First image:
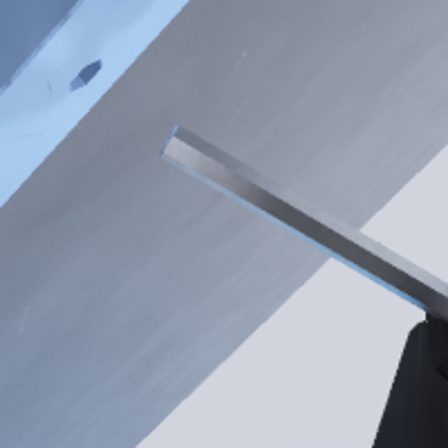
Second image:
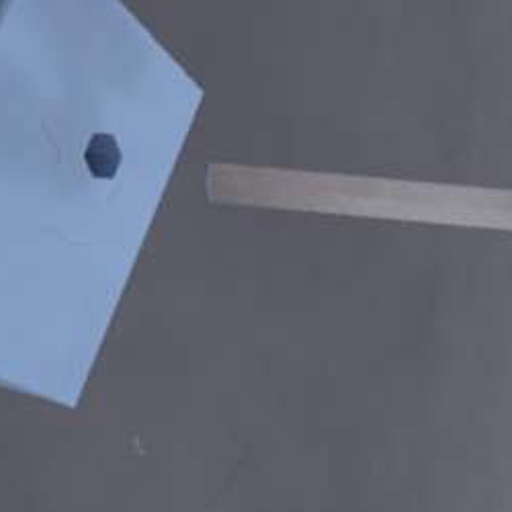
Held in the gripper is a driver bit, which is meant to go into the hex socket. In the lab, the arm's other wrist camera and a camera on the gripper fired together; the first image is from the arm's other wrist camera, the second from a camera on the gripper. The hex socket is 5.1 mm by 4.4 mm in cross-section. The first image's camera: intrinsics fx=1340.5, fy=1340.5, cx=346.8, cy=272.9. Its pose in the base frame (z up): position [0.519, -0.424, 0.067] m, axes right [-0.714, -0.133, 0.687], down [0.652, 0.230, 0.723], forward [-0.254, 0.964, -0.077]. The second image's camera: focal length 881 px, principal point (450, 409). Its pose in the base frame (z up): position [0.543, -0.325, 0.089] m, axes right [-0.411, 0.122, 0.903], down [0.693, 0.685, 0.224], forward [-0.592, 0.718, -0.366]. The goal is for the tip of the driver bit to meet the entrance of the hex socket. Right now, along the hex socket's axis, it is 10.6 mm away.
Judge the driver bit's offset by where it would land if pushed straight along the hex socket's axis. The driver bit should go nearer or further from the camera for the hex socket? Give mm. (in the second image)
Nearer, 4 mm.

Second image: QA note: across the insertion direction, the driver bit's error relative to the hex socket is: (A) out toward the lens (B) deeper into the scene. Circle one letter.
B

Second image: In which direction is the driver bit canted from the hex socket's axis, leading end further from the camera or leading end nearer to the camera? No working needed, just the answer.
nearer

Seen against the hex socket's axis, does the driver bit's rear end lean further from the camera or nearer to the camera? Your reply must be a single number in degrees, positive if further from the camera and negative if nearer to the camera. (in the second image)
22

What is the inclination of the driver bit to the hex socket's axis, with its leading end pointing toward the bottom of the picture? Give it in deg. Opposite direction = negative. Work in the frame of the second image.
4

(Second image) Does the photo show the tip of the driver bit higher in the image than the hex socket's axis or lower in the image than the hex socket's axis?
lower

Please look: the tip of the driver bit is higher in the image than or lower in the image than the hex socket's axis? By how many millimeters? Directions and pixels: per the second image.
lower, 1 mm
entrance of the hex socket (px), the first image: (86, 75)
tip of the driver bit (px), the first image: (167, 140)
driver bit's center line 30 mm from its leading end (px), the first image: (395, 273)
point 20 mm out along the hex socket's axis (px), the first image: (210, 207)
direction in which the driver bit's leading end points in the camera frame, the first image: [-0.85, -0.49, -0.18]
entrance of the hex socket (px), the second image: (103, 156)
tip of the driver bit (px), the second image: (212, 182)
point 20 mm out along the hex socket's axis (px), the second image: (271, 182)
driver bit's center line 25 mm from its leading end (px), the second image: (465, 205)
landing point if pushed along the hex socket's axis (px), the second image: (129, 168)
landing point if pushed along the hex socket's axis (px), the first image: (103, 72)

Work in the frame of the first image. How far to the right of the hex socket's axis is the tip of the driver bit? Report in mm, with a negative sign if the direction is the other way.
2

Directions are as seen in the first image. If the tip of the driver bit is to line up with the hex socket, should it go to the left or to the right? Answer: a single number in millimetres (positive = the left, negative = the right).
2
